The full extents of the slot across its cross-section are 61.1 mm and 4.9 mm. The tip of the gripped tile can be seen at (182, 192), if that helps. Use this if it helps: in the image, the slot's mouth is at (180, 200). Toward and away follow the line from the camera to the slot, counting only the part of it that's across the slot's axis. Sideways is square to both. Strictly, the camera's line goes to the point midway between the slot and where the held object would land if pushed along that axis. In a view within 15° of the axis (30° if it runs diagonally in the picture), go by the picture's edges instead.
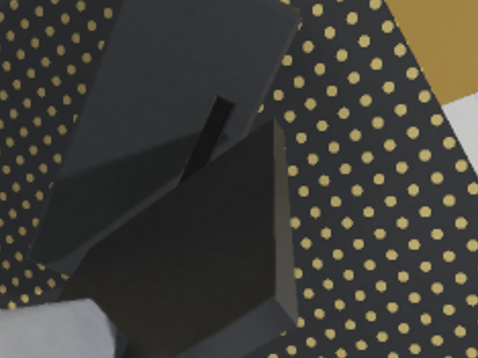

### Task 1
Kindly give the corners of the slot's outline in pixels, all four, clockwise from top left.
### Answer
(216, 97), (233, 105), (147, 291), (132, 284)

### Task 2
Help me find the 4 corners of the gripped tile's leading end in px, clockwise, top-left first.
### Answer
(89, 247), (273, 116), (284, 131), (100, 260)

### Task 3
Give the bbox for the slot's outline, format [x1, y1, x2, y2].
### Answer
[132, 97, 233, 291]

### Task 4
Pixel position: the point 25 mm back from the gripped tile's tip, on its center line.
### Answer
(168, 228)

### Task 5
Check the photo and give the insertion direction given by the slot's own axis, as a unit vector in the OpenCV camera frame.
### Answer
[0.05, -0.38, 0.92]

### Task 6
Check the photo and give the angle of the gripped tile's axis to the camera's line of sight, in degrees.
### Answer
20.2

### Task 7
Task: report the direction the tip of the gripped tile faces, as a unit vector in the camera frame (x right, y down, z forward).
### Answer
[0.05, -0.39, 0.92]

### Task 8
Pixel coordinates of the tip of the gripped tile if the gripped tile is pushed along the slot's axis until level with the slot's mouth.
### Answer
(188, 178)

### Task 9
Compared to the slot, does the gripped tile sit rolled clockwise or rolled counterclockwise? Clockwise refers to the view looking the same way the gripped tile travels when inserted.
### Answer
Clockwise

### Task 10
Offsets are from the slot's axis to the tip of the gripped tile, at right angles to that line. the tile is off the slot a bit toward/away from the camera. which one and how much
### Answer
toward, 7.1 mm

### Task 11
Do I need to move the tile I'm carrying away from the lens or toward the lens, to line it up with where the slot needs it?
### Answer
I need to move it away from the lens.

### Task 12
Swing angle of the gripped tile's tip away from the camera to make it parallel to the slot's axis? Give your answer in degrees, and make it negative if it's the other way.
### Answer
0.7
